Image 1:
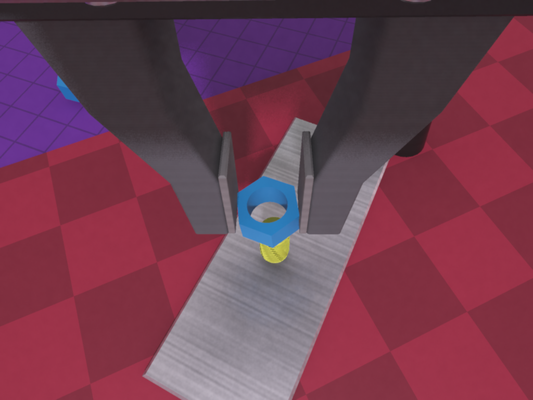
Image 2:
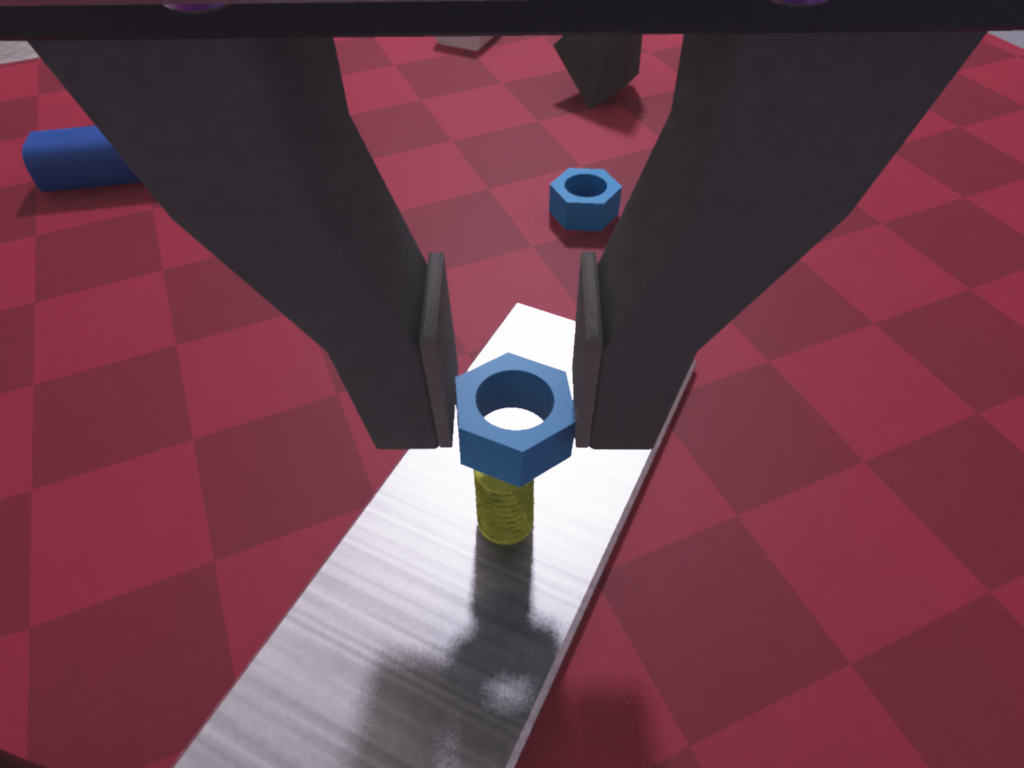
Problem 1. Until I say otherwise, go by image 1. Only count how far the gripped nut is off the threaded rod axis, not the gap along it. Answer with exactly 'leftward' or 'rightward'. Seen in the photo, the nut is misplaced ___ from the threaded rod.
leftward
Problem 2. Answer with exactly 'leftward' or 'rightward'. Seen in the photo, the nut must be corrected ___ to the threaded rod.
rightward
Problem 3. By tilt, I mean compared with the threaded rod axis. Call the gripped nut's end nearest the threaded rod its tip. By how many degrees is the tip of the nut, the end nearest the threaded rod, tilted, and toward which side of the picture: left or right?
3° to the right
